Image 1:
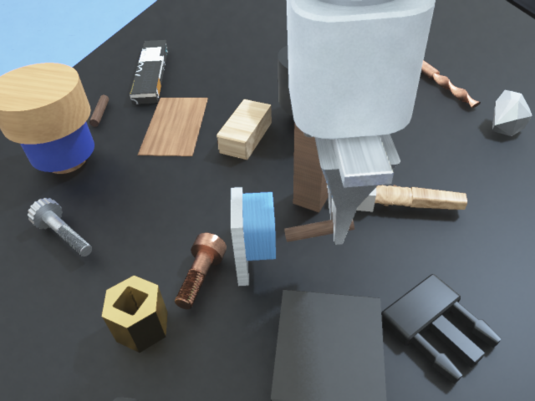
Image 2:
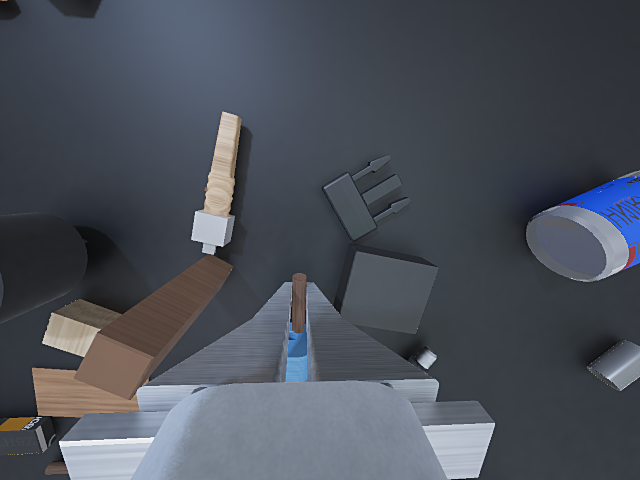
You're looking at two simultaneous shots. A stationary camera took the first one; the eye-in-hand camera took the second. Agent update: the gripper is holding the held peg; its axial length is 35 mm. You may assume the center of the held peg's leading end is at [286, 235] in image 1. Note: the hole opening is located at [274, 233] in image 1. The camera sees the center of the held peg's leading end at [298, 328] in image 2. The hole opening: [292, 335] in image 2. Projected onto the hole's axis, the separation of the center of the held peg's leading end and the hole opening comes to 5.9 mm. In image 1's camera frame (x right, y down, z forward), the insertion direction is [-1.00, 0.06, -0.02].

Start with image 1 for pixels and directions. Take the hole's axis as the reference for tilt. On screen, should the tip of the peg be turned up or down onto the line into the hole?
up
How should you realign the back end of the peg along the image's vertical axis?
Tilt it down
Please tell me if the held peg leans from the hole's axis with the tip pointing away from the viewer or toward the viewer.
away
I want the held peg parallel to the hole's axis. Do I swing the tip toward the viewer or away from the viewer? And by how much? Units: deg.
toward, 8.5°
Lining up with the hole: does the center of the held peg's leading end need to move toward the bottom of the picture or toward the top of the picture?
up
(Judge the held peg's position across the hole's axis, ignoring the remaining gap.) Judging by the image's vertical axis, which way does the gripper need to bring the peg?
Up
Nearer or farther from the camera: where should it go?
farther
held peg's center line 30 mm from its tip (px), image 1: [342, 224]
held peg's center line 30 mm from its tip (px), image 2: [299, 285]
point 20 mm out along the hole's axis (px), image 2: [292, 304]
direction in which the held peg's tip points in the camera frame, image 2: [-0.06, 0.91, 0.41]
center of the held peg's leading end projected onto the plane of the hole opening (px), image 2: [297, 337]
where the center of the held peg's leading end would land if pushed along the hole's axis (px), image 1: [274, 235]
